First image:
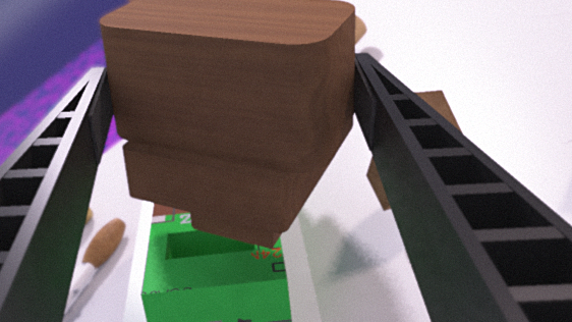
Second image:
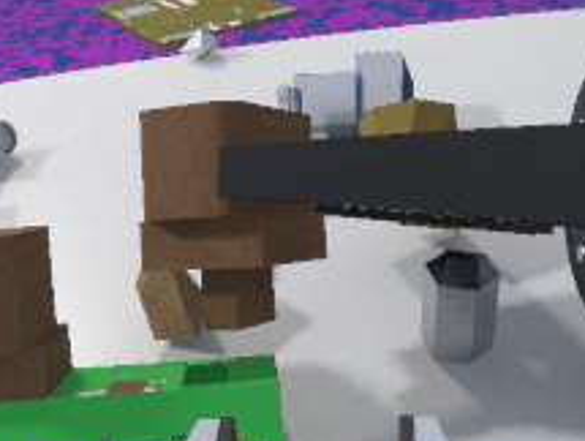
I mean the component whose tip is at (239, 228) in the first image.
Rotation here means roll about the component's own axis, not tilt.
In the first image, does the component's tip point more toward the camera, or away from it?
away

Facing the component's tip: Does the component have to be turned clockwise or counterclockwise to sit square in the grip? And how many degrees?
clockwise, 27.0°

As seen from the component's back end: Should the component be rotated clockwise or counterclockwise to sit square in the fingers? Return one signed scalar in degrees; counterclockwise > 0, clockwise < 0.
27.0
